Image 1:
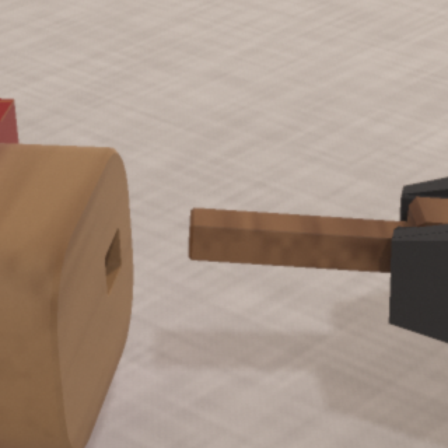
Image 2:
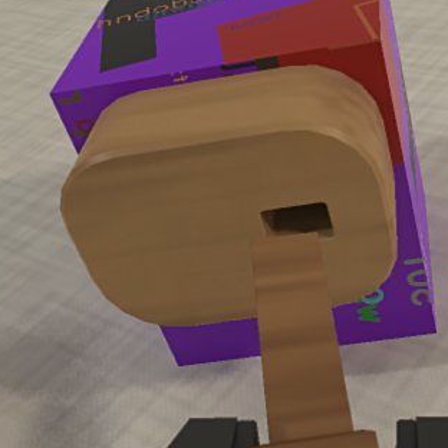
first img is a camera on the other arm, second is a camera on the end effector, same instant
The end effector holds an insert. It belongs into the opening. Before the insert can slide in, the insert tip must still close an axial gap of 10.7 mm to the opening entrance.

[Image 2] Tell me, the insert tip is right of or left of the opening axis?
Left
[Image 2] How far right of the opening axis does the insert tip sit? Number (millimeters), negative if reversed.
-1
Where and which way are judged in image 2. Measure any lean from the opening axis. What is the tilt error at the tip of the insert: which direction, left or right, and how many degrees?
Left, 10°
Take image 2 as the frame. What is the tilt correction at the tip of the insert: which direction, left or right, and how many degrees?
Right, 10°
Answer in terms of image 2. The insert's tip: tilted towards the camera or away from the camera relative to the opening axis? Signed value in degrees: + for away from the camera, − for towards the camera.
-3
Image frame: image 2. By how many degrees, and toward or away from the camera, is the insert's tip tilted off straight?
3 degrees, toward the camera.
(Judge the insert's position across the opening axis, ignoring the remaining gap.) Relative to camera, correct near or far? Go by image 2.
Far
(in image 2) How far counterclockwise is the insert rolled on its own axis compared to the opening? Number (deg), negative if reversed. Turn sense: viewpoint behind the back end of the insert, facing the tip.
-10
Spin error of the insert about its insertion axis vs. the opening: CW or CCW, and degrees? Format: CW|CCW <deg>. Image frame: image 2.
CW 10
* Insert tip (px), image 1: x=189, y=233
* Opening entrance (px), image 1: x=113, y=262
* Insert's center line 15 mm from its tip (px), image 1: x=299, y=240
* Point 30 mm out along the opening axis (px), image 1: x=331, y=272
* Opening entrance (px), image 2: x=297, y=225
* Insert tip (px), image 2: x=285, y=248
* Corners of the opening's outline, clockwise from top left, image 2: x=258, y=212, x=325, y=202, x=335, y=237, x=270, y=247
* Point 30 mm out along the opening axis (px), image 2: x=277, y=398
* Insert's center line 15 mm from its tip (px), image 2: x=298, y=343
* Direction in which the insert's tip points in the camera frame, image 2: [-0.17, -0.66, 0.73]
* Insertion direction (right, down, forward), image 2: [0.00, -0.61, 0.79]
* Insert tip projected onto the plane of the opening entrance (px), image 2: x=291, y=196
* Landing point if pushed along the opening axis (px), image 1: x=111, y=229
